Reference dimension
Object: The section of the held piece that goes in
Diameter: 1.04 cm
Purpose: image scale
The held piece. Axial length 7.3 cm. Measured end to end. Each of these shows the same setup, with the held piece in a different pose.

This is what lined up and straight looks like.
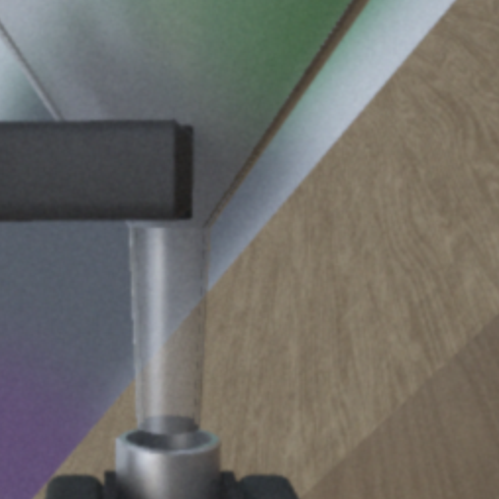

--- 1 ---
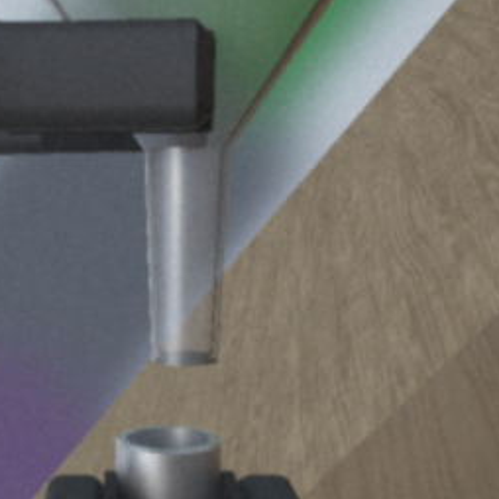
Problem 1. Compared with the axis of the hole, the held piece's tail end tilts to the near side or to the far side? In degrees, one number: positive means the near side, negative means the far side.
0
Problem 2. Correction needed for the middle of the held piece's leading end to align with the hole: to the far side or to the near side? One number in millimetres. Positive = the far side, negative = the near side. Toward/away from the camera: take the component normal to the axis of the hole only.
3.3
